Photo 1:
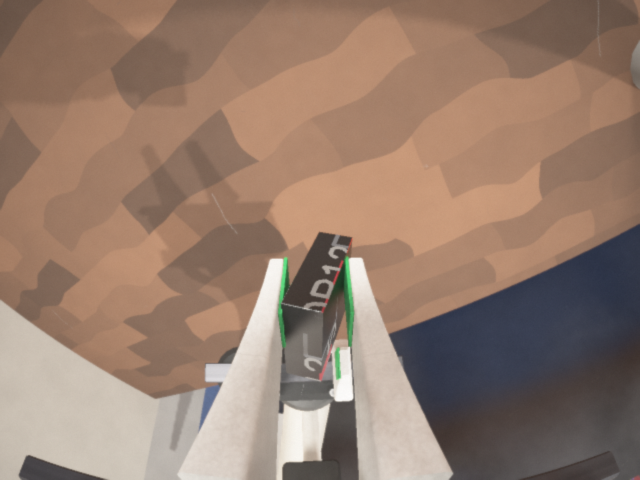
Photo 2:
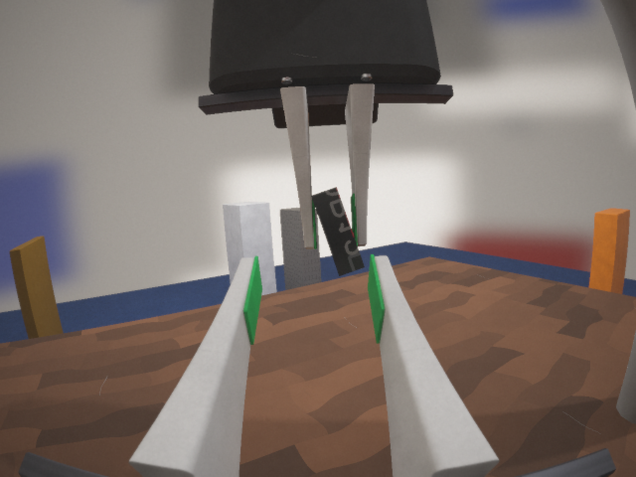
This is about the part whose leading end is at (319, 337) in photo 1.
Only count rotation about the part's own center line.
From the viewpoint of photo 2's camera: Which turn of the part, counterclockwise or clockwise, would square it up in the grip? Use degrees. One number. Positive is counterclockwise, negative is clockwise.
-16
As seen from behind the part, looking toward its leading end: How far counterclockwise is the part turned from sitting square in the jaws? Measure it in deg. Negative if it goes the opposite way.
-16
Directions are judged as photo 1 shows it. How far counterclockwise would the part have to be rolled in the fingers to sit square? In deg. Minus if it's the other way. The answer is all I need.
+16
